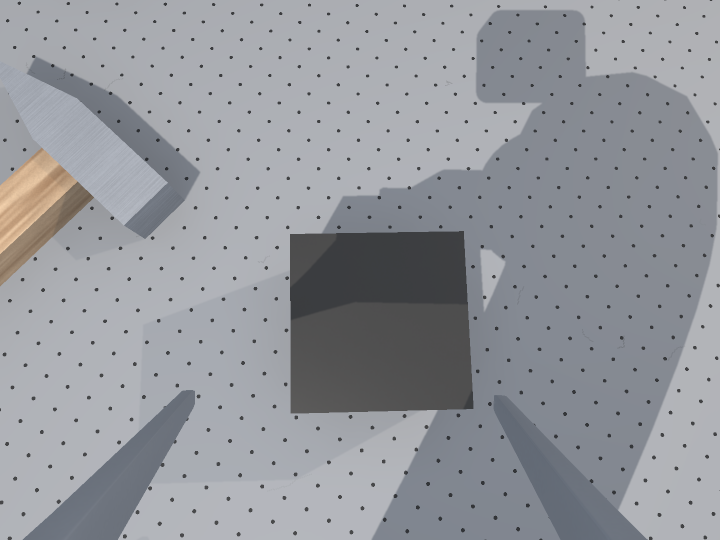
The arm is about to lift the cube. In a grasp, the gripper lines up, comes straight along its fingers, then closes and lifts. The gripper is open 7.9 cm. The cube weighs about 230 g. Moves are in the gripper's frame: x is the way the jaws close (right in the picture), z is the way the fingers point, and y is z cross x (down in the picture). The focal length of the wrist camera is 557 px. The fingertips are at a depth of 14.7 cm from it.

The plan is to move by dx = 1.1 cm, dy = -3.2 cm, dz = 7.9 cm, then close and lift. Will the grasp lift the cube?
Yes

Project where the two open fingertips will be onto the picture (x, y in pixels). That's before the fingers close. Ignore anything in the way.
[275, 241] and [475, 245]
